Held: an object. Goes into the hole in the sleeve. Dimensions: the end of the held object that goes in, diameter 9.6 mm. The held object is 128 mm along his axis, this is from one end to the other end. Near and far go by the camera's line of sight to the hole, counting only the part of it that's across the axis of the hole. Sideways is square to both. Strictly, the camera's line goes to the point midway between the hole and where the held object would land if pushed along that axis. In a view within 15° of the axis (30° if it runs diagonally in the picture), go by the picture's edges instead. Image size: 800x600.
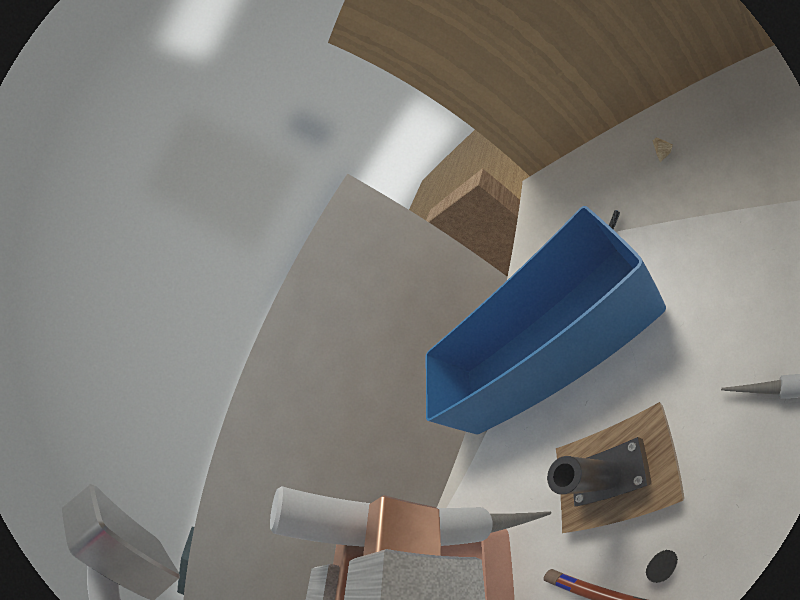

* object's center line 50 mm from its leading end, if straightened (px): (486, 518)
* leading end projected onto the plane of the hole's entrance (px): (550, 512)
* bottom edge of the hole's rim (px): (563, 487)
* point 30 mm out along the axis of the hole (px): (532, 473)
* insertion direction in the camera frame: [0.84, 0.44, 0.32]
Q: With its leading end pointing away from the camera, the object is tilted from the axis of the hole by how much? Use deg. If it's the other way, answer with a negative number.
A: -2.4
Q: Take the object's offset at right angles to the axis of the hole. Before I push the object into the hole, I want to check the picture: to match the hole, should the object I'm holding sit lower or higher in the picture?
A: higher
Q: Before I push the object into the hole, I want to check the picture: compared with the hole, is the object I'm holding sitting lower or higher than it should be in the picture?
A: lower
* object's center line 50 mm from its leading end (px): (481, 524)
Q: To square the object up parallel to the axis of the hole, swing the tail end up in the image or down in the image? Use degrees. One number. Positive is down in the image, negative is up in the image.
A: -3.1
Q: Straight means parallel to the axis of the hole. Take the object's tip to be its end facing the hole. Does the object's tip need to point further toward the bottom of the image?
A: Yes
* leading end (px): (549, 512)
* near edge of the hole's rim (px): (574, 473)
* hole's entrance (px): (563, 475)
